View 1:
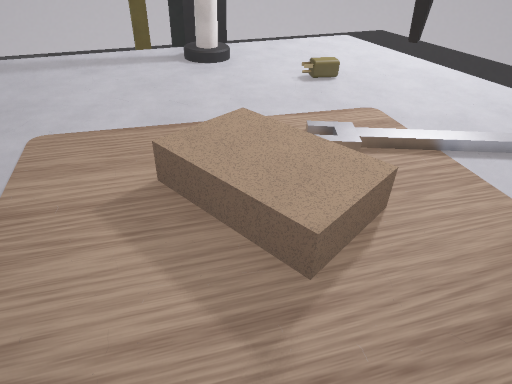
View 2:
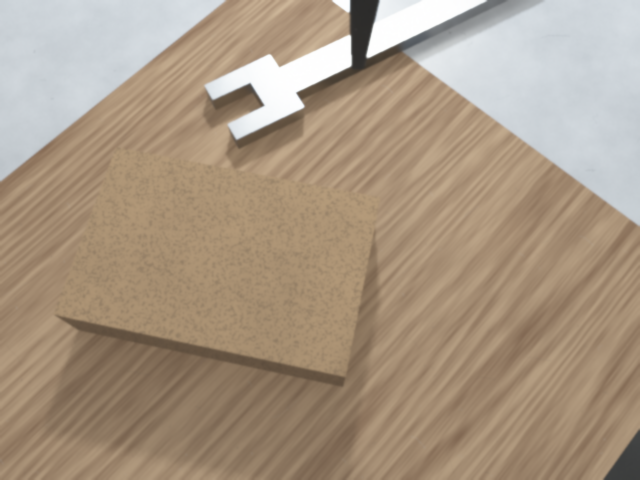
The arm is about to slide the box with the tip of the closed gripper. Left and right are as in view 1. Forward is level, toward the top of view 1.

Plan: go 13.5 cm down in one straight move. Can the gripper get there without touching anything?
No
